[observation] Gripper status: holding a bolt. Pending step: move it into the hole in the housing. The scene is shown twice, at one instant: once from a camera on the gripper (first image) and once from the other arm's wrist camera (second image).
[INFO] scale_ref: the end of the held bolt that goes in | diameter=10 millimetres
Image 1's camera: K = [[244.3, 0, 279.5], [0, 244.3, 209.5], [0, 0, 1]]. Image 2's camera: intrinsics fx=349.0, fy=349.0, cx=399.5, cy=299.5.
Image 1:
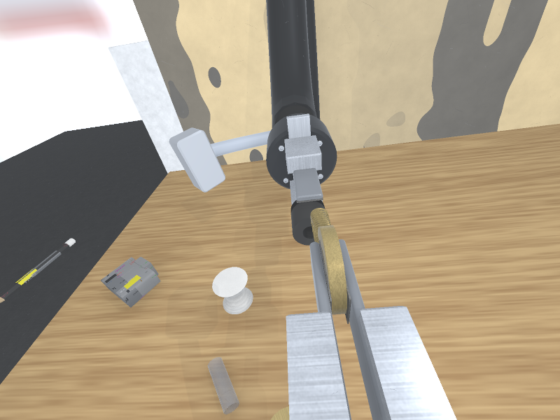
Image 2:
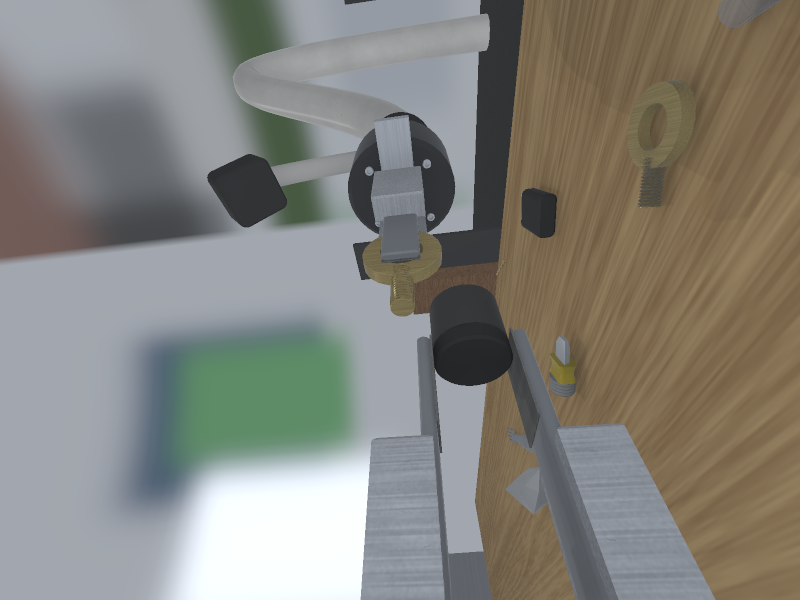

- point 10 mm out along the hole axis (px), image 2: (459, 292)
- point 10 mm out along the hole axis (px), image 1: (313, 244)
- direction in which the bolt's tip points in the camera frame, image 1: [-0.01, -0.63, 0.78]
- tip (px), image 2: (402, 308)
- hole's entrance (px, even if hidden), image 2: (463, 310)
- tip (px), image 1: (318, 214)
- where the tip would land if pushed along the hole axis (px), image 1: (316, 204)
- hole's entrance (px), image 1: (311, 232)
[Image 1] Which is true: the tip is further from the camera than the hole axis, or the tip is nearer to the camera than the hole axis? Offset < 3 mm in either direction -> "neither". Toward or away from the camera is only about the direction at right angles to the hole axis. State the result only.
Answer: nearer
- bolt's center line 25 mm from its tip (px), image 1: (326, 248)
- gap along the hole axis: 0.9 cm
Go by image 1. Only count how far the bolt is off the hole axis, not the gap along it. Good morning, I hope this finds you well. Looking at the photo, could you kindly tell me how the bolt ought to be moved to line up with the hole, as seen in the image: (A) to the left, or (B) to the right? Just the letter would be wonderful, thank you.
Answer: A
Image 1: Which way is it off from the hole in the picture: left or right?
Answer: Right
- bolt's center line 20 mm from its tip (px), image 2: (402, 277)
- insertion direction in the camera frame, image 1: [-0.01, -0.63, 0.78]
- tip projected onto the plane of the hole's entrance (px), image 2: (402, 324)
